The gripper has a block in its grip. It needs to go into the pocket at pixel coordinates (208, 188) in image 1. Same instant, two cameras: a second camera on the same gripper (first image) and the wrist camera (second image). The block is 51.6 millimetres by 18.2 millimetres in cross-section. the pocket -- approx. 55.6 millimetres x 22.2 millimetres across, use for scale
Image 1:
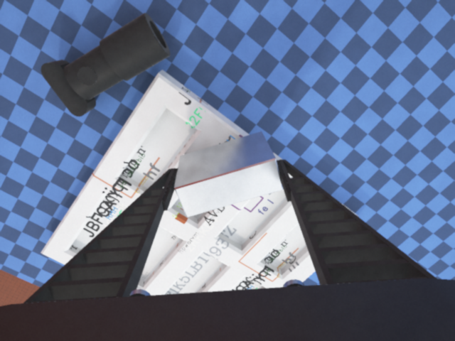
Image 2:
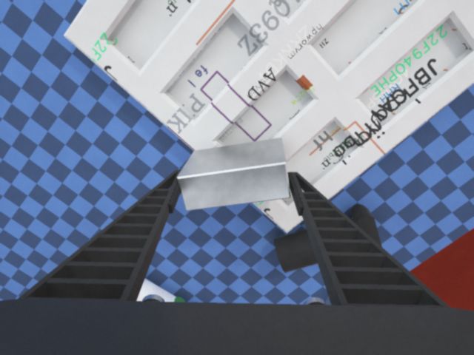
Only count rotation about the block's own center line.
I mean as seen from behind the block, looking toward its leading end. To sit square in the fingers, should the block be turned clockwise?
yes
